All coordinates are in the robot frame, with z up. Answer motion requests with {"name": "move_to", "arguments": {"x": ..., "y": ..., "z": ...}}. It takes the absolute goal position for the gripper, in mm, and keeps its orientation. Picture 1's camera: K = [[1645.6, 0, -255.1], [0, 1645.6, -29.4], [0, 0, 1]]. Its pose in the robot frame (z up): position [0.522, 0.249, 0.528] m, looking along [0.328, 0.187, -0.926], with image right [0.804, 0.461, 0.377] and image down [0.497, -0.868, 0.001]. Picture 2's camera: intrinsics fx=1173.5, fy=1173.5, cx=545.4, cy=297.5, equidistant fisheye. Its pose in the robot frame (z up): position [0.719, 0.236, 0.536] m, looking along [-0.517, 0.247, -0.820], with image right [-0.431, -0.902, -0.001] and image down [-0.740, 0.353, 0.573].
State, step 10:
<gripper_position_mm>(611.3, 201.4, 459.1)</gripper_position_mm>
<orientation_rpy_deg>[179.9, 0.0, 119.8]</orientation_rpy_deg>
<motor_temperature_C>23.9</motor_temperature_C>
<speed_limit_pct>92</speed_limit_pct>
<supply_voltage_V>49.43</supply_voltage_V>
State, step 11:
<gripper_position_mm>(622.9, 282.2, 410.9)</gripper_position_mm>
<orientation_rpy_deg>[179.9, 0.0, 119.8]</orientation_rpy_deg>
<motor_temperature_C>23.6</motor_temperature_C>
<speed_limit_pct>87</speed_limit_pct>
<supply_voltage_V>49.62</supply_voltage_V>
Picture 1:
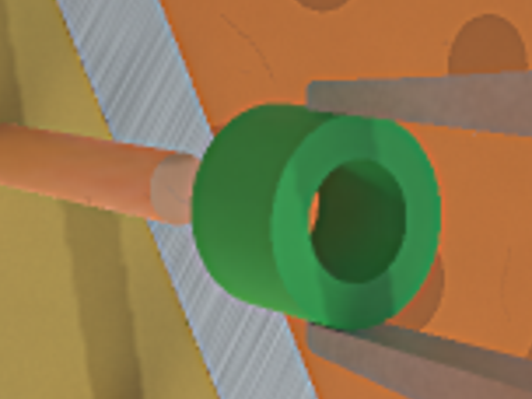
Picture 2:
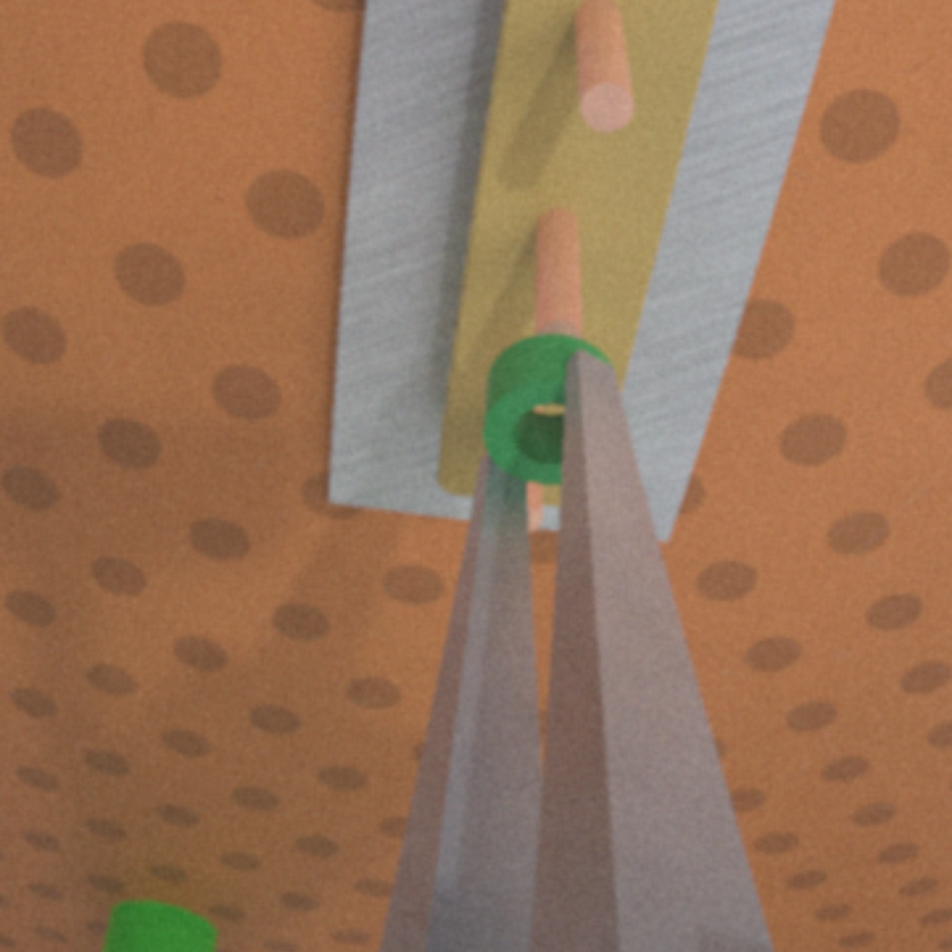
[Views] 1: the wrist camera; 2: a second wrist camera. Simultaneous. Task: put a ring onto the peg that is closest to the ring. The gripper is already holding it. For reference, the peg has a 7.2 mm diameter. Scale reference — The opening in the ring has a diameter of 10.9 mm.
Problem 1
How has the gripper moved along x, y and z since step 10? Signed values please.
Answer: (11.6, 80.8, -48.2)
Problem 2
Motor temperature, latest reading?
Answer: 23.6 C
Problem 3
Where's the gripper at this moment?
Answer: (622.9, 282.2, 410.9)
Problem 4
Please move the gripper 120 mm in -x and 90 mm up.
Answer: {"name": "move_to", "arguments": {"x": 502.9, "y": 282.2, "z": 500.9}}
